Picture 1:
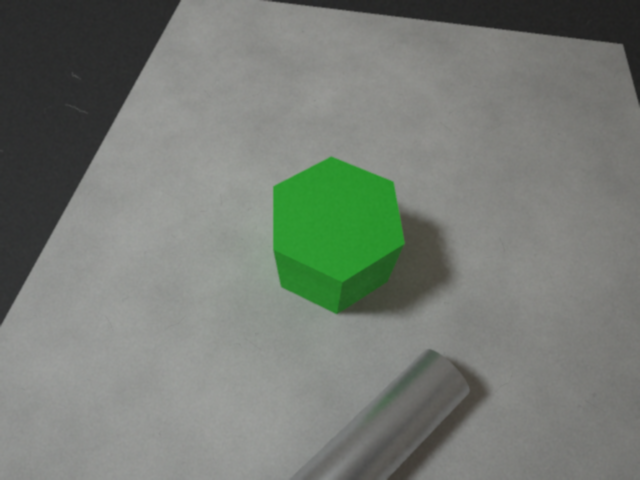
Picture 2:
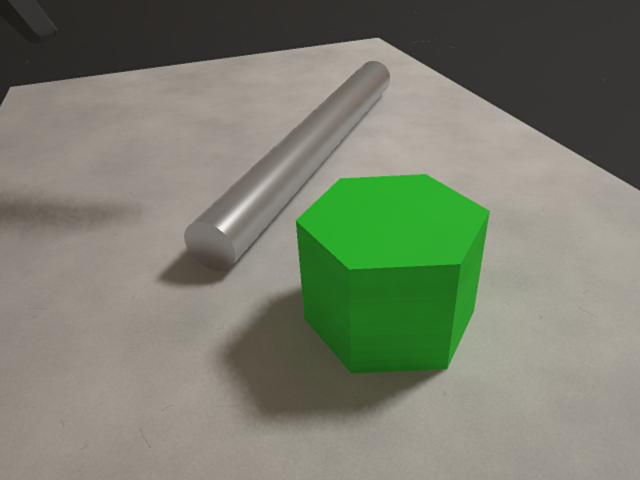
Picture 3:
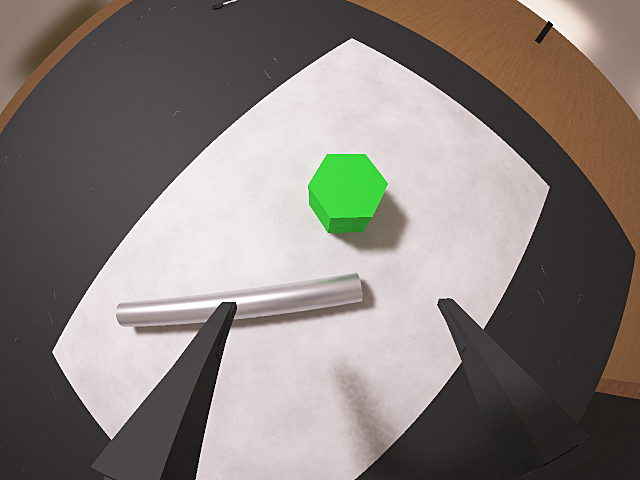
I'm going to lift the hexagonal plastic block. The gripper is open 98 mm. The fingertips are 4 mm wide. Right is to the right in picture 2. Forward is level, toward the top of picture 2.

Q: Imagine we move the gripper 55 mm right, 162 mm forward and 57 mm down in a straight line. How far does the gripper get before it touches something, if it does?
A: All the way
